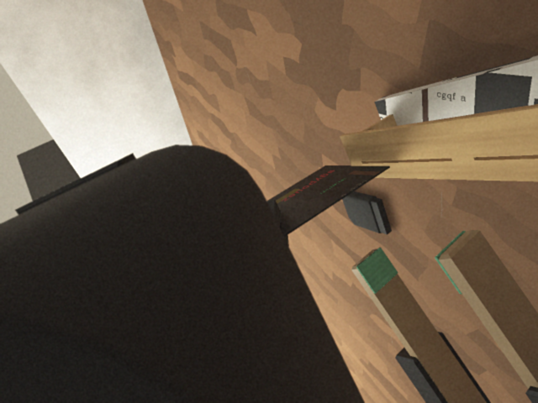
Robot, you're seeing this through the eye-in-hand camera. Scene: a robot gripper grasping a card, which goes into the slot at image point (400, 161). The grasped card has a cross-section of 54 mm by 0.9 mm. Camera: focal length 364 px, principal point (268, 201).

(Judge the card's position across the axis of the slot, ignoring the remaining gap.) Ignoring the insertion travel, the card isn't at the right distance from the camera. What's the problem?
It's too far from the camera.
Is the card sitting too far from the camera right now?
Yes
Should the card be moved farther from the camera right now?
No
